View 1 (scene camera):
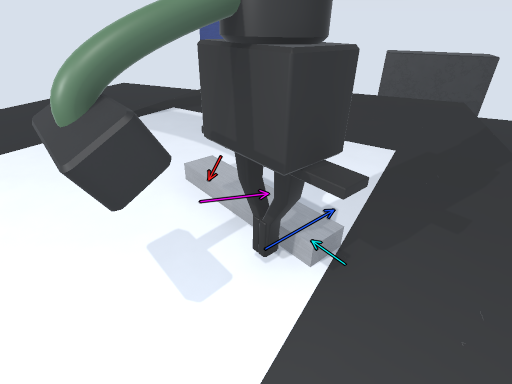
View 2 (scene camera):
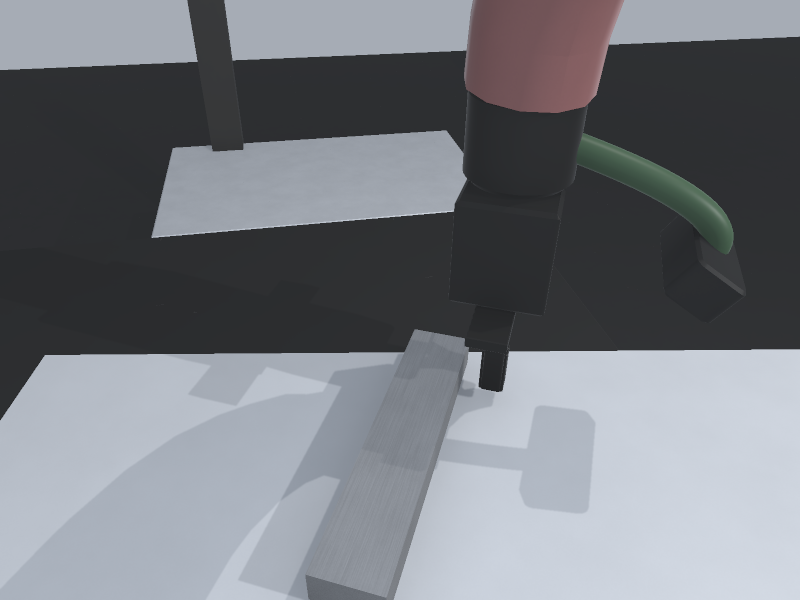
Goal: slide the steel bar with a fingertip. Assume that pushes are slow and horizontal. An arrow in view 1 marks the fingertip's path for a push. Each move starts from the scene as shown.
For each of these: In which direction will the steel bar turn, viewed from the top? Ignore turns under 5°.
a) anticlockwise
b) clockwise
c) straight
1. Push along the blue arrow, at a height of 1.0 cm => a
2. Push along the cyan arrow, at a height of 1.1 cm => c
